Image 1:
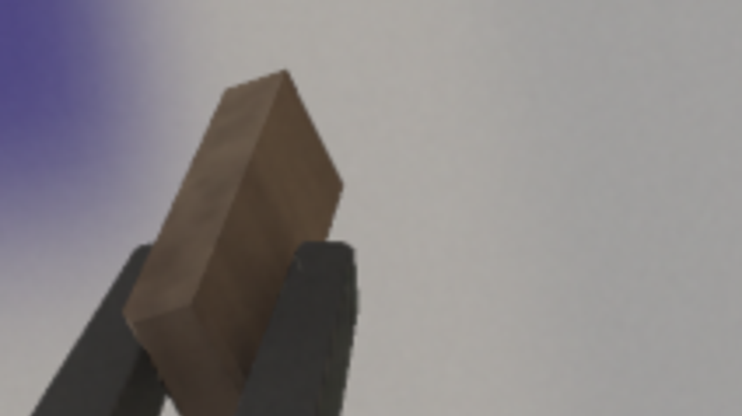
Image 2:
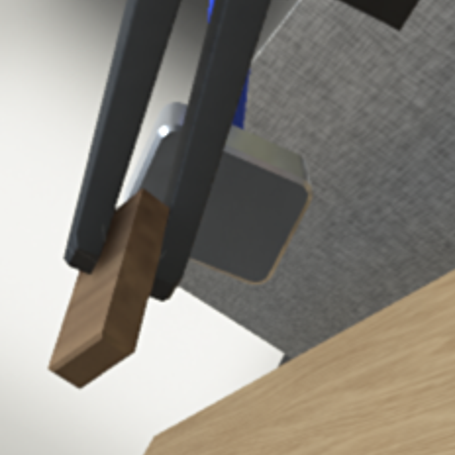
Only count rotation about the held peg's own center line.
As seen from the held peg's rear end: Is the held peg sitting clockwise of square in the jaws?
no
